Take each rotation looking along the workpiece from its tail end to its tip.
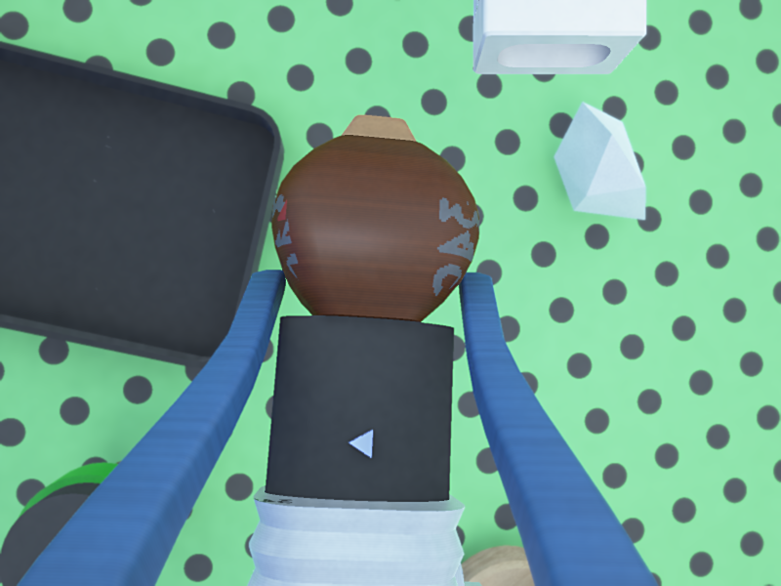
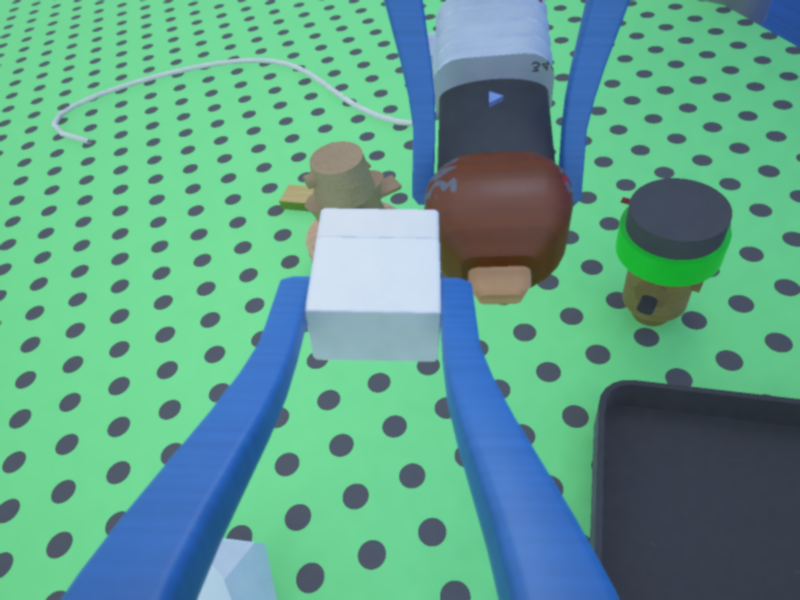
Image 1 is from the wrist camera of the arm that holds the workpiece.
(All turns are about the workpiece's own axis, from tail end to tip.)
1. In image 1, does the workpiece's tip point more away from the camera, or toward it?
away

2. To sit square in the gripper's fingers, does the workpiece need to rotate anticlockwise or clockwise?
anticlockwise
